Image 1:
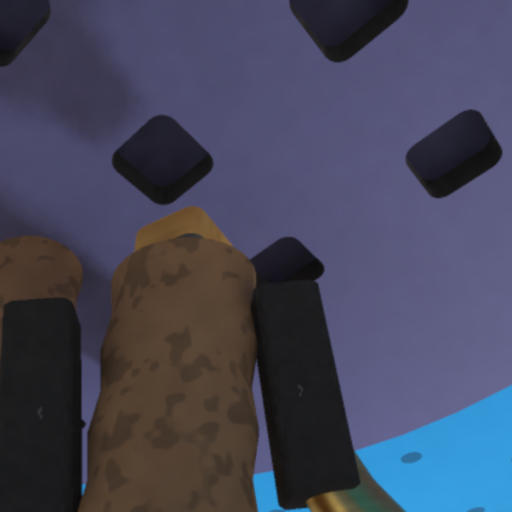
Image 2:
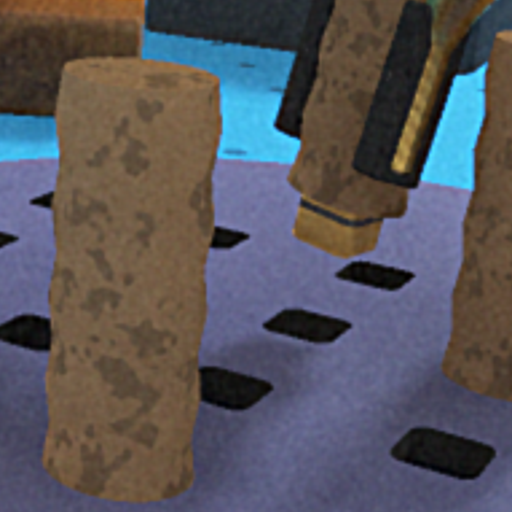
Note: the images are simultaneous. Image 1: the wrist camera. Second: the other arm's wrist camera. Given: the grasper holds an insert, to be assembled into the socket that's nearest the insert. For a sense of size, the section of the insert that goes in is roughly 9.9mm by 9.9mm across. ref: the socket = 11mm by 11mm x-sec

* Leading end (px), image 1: [186, 240]
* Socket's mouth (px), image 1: [162, 162]
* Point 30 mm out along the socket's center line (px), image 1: [161, 324]
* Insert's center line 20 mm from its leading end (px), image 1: [176, 374]
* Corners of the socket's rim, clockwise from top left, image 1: [104, 161], [162, 107], [220, 164], [163, 210]
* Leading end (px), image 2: [333, 242]
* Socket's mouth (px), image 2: [307, 325]
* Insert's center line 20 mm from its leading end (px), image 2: [368, 110]
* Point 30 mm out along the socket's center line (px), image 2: [329, 123]
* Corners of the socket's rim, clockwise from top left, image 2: [256, 327], [288, 305], [356, 323], [327, 346]
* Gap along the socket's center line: 11.6 mm
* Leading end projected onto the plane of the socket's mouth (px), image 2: [324, 316]
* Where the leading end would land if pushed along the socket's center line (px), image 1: [184, 188]
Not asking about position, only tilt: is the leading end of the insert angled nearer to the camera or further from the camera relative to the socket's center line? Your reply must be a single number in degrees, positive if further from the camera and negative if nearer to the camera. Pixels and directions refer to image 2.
1
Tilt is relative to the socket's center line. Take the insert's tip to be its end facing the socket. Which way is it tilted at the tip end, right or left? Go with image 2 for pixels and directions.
left
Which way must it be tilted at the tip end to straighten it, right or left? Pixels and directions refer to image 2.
right
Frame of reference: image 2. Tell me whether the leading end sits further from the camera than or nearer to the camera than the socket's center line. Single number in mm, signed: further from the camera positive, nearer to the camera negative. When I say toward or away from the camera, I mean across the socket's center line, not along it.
4.3
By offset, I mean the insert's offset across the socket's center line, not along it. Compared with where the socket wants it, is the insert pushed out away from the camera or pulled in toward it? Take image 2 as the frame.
Pushed out
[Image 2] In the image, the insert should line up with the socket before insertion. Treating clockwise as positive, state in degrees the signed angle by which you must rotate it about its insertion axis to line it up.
-10°
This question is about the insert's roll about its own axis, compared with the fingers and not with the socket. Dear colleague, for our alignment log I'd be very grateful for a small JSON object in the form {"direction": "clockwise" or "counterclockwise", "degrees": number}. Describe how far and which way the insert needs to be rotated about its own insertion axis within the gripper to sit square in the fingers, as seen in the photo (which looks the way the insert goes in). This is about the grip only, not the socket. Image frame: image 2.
{"direction": "clockwise", "degrees": 32}
